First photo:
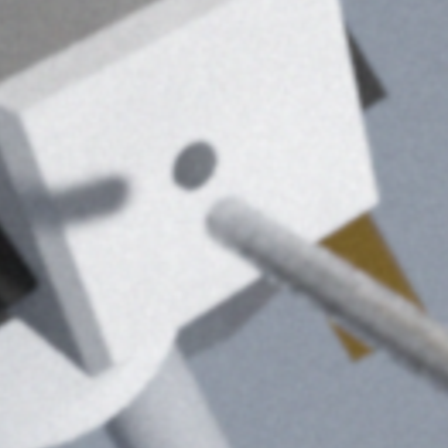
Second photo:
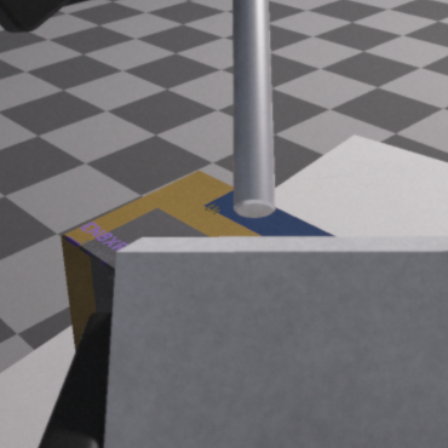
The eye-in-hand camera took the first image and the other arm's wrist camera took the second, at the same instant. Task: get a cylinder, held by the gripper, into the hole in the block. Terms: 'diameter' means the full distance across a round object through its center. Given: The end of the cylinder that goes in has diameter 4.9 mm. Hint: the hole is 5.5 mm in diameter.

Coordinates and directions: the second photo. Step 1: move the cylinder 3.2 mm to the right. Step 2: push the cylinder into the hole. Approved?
No. Swing the cylinder's back end 2° nearer to the camera, pivoting on its tip. Then make that move, and push it straight in.
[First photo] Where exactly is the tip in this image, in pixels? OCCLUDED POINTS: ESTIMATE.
(223, 217)
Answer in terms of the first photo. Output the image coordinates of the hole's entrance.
(194, 166)
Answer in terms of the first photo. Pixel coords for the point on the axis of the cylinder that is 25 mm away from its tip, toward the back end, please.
(400, 332)
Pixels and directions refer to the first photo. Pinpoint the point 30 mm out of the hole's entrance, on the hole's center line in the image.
(400, 305)
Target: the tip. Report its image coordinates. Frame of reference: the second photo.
(254, 210)
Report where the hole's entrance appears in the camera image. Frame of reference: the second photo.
(284, 284)
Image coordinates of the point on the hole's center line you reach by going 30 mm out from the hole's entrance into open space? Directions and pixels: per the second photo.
(275, 54)
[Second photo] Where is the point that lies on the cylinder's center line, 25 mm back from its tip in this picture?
(251, 35)
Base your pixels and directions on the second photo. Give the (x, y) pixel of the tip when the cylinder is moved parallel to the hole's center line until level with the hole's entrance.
(256, 285)
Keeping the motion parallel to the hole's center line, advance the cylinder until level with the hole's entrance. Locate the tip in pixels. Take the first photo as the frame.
(166, 178)
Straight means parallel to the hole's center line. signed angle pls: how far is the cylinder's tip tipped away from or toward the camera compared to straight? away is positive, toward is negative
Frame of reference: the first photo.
+2°
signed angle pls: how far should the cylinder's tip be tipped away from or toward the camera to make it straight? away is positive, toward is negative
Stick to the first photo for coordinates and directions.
-2°
